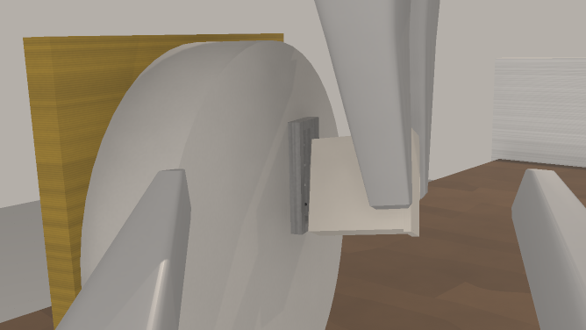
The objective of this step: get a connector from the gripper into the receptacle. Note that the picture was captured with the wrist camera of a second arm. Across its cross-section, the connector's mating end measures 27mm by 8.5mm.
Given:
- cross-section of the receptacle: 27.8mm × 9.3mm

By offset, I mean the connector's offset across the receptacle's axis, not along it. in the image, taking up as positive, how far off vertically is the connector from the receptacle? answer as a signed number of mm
-3.6 mm

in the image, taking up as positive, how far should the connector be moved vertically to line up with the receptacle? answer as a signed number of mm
+3.6 mm

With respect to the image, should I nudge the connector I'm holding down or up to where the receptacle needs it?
up

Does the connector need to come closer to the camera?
No.

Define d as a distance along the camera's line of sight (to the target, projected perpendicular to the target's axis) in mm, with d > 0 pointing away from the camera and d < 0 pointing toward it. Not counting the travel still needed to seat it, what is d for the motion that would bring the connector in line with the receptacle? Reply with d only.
1.9

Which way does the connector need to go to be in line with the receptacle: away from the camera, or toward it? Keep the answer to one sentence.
It needs to go away from the camera.

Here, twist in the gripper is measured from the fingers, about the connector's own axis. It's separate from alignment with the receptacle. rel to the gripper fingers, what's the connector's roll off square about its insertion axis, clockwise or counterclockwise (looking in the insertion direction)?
clockwise

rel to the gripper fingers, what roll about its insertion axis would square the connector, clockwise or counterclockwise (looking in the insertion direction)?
counterclockwise

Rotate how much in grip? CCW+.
+20.3°

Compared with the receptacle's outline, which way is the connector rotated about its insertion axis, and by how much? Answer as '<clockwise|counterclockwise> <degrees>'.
clockwise 23.7

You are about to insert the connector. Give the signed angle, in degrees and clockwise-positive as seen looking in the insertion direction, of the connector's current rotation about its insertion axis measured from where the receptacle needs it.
+23.7°

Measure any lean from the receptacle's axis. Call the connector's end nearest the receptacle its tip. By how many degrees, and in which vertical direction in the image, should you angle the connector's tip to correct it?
6.5° up

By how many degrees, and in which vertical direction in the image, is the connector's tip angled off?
6.5° down

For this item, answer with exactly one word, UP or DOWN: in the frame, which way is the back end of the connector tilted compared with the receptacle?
UP
